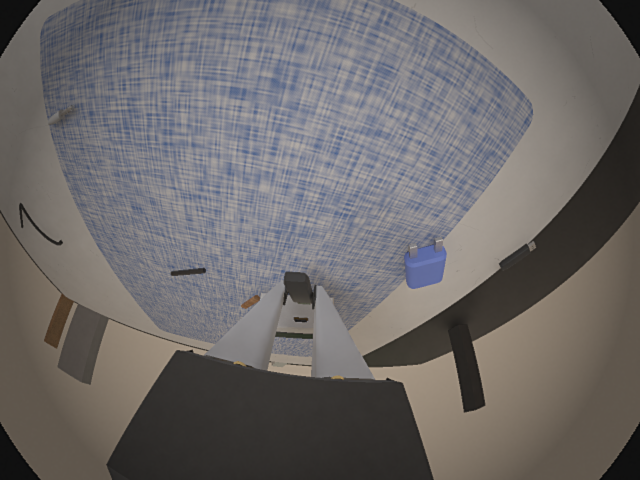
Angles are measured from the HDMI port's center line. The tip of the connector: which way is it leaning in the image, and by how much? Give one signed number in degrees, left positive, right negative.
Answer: -10°
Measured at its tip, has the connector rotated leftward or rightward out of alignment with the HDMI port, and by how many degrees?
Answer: Rightward, 10°
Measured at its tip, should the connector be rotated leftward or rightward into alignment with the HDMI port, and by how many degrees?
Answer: Leftward, 10°
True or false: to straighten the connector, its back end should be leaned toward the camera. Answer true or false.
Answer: false
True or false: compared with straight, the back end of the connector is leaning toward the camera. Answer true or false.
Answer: true
